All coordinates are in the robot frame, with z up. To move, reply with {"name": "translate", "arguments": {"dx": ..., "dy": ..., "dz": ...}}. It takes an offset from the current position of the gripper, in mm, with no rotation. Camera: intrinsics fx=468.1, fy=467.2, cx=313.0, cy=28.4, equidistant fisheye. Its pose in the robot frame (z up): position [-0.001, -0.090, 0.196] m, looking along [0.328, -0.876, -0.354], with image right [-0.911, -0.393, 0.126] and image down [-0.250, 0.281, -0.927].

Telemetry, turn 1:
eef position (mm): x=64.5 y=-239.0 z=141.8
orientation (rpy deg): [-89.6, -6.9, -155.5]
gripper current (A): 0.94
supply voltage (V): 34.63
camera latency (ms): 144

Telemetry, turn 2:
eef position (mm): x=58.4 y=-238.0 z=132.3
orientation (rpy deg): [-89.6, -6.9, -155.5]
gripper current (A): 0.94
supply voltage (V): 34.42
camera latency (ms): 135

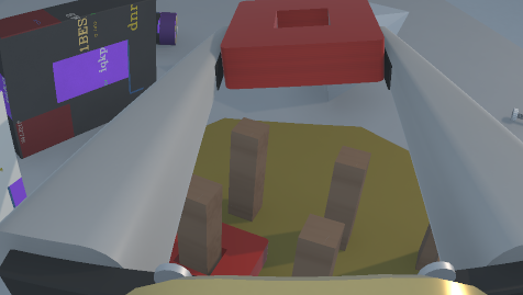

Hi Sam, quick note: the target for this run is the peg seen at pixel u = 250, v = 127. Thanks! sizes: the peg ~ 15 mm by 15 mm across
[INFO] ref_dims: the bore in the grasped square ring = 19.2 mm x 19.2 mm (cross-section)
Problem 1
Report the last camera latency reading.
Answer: 135 ms

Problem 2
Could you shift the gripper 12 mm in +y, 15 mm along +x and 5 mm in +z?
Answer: {"name": "translate", "arguments": {"dx": 15.0, "dy": 12.0, "dz": 5.0}}
